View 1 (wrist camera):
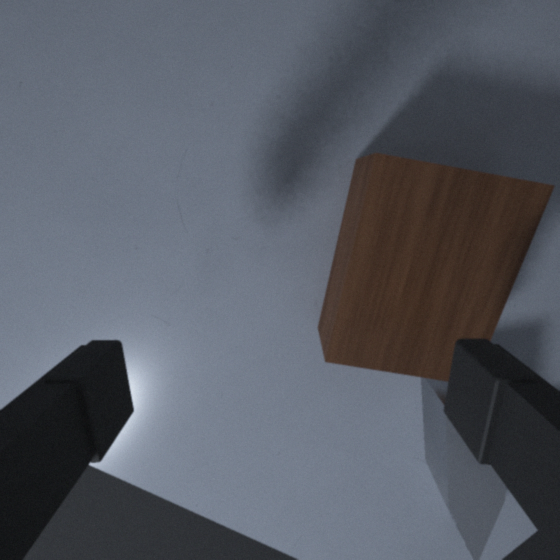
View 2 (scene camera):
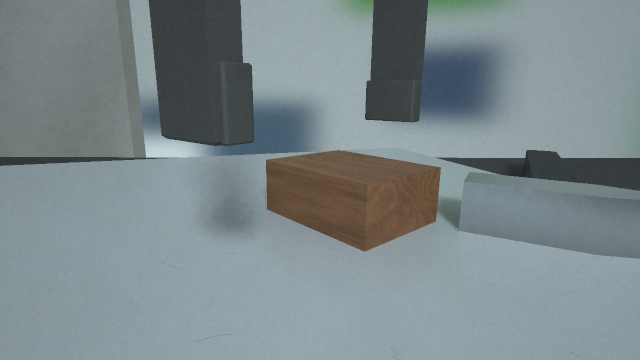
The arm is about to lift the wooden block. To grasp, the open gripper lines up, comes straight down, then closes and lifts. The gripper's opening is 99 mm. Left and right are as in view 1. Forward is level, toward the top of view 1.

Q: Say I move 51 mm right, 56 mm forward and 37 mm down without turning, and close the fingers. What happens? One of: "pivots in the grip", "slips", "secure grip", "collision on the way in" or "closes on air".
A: secure grip

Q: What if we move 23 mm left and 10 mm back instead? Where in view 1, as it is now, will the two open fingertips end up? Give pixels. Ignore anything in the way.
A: [62, 403] and [369, 403]

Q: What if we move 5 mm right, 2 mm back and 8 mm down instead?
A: [156, 369] and [451, 369]

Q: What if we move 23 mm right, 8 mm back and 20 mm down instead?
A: [217, 363] and [480, 363]
